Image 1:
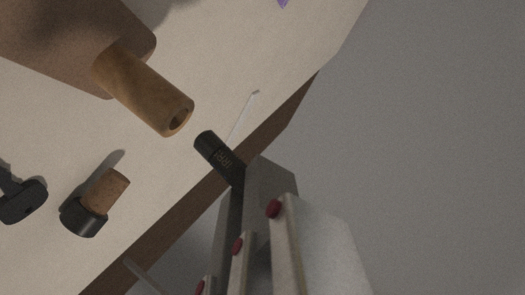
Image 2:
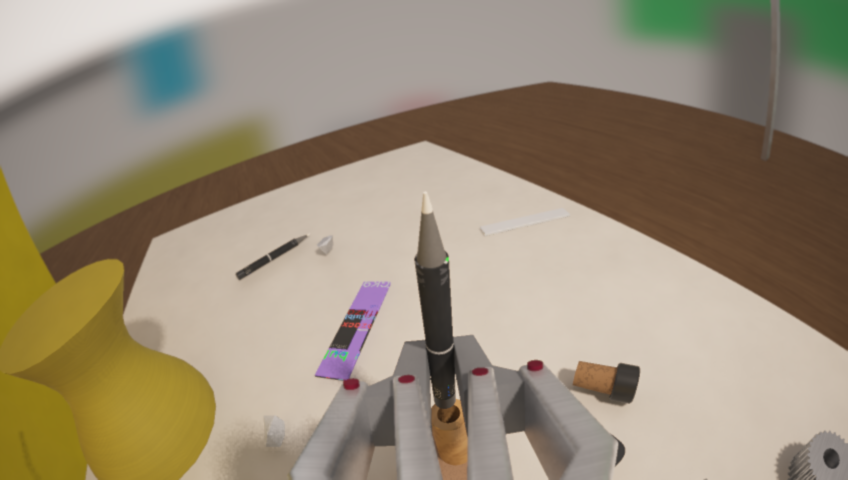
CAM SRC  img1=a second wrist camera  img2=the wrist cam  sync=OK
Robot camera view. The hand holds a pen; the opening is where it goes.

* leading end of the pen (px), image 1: (201, 137)
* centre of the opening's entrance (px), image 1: (178, 119)
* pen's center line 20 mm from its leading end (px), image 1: (237, 173)
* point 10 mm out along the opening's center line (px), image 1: (198, 134)
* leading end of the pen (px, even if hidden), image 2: (444, 400)
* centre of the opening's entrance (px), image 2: (448, 413)
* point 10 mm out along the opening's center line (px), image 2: (446, 401)
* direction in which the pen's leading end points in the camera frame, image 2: [0.08, 0.79, 0.61]
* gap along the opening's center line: 11.9 mm
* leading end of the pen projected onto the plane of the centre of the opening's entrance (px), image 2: (448, 414)
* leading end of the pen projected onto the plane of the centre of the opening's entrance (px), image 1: (178, 119)

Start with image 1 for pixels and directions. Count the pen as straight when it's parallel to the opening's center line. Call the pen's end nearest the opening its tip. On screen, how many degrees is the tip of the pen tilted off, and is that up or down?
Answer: 7°, up

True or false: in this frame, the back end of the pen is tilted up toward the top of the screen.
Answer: False

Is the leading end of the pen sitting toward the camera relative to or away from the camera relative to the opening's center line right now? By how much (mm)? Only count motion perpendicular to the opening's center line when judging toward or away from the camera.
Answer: toward, 0.7 mm

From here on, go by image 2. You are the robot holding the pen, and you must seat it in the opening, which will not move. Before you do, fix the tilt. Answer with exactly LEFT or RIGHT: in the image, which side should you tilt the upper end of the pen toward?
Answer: LEFT
